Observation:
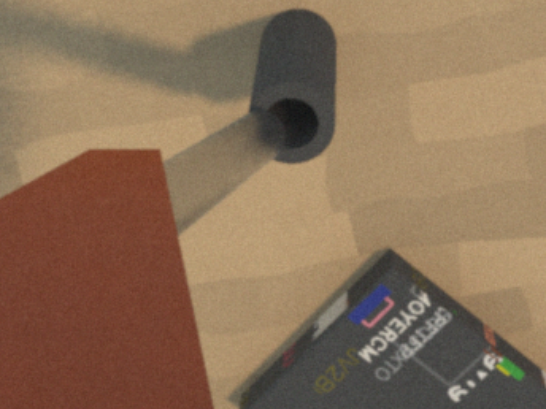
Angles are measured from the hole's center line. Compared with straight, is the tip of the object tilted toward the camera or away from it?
The tip is tilted 15° away from the camera.
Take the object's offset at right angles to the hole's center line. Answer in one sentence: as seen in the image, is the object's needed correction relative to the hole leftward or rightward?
Its needed correction is rightward.
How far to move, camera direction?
1.6 mm toward the camera.
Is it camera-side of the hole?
No.
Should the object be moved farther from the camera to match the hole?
No
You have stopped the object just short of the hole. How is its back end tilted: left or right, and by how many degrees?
Left, 9°
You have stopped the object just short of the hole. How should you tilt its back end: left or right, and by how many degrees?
Right, 9°
